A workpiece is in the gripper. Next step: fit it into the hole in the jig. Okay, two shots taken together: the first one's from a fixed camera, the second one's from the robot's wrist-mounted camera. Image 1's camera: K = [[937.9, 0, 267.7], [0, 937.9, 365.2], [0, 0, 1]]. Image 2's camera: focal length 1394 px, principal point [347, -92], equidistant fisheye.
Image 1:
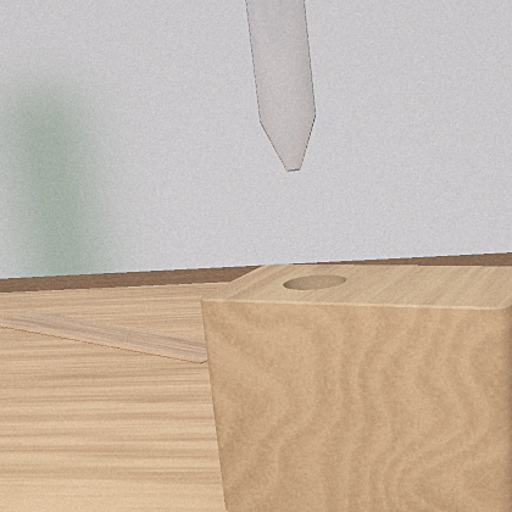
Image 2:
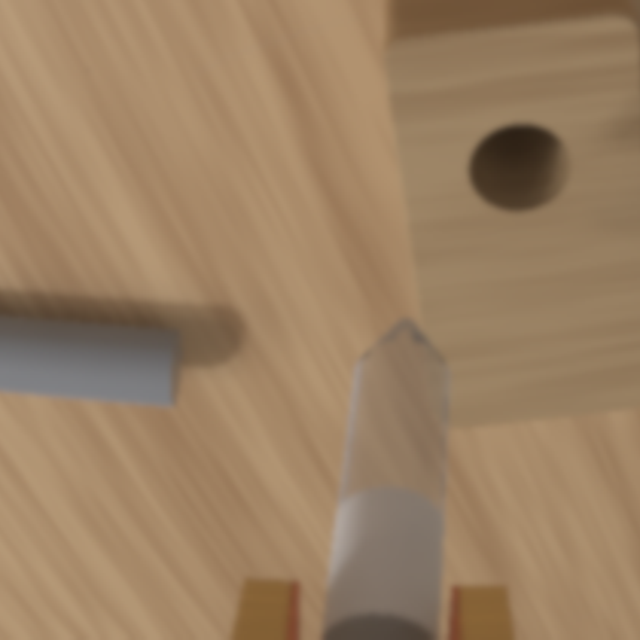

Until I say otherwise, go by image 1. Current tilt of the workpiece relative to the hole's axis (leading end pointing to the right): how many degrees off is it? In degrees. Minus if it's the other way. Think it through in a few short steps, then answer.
Leading end at [293, 170]
30 mm back along its center line: [277, 20]
If it were straight, that would be at [280, 20]
The difference has a component of 3.6 px to the left
At about 4.96 px/mm, that's 3.6 / 4.96 = 0.7 mm
Its back end leans asin(0.7 / 30) = 1° that way, so its leading end points to the right
Answer: +1

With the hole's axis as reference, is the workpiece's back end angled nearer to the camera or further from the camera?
Nearer

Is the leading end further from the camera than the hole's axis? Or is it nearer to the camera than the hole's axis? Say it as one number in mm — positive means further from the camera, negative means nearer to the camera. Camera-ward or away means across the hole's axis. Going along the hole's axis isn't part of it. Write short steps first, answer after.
Image 1: leading end at [293, 170], hole at [314, 282]
Image 2: leading end at [406, 326], hole at [519, 168]
Let g be the gap along the axis, d the offset away from image 1's camera, and s the offset to the right in image 1
s ≈ -2.6 mm
In image 1 it looks 23.9 mm out along the axis: 0.97 g + 0.22 d = 23.9
In image 2 it looks -17.6 mm across the axis (right is positive): 0.92 d + 0.4 s = -17.6
Solving: g = 28.7 mm, d = -18.0 mm
Answer: -18.0

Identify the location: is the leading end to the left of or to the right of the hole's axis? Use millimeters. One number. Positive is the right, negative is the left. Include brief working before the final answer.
Leading end at [293, 170], hole at [314, 282]
Gap along the axis ≈ 28.7 mm
Pushed straight in, it lands at [304, 301]
Its miss has a component of 11.5 px to the left
Scale that way ≈ 4.35 px/mm
Offset = 11.5 / 4.35 = 2.6 mm
Answer: -2.6
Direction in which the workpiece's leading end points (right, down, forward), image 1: [0.12, 0.93, 0.34]
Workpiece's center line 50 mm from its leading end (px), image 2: [382, 608]
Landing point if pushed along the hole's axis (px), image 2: [406, 211]

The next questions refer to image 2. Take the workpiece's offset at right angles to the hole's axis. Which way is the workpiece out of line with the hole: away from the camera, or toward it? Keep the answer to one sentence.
It is out of line away from the camera.

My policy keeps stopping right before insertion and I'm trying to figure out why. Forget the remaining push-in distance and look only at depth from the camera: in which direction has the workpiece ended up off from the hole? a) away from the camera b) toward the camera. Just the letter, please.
a
